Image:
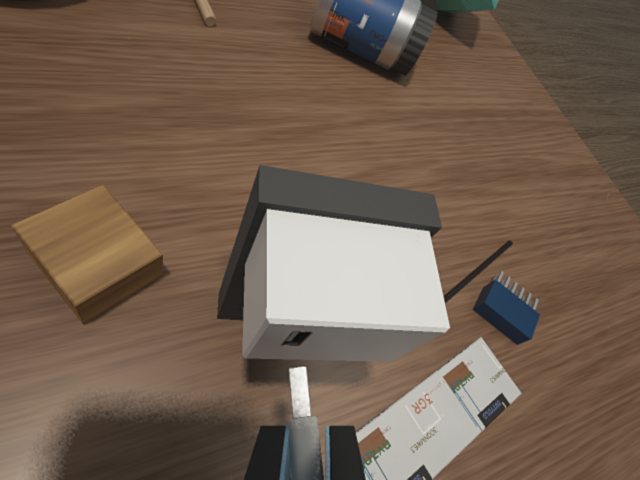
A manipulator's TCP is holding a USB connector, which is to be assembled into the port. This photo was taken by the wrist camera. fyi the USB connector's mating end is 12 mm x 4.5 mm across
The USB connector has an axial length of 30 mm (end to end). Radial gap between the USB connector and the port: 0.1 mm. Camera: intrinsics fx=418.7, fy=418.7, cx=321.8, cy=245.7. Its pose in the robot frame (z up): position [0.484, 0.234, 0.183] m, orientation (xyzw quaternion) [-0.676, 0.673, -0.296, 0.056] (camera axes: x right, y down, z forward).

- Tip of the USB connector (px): [298, 371]
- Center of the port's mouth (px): [296, 338]
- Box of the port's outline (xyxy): [281, 331, 311, 345]
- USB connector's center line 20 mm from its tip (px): [306, 455]
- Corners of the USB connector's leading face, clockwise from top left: [288, 367], [306, 365], [307, 374], [291, 376]
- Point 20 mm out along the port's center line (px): [298, 419]
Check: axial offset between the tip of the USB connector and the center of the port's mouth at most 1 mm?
No
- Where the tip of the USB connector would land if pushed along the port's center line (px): [297, 341]
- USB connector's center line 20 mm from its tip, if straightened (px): [301, 456]
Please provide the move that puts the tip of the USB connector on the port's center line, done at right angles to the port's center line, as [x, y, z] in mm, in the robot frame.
[0.0, 1.1, 2.7]
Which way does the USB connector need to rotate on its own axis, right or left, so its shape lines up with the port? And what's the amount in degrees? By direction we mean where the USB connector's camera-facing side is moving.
Right, 19°
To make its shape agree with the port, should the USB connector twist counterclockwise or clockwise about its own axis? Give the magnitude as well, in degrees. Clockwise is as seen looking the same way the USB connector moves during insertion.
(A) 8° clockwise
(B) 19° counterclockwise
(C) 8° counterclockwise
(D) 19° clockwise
D
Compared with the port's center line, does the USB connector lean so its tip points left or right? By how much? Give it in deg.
Left, 4°
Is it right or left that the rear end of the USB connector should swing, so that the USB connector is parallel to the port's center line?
Left
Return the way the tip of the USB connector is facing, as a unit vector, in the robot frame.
[1.00, 0.05, 0.00]
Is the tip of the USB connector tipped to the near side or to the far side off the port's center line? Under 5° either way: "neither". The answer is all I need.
neither
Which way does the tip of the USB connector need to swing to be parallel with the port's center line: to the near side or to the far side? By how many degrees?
Far side, 1°
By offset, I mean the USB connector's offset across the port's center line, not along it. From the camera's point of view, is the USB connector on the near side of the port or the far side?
The far side.
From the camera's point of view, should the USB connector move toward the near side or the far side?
Toward the near side.
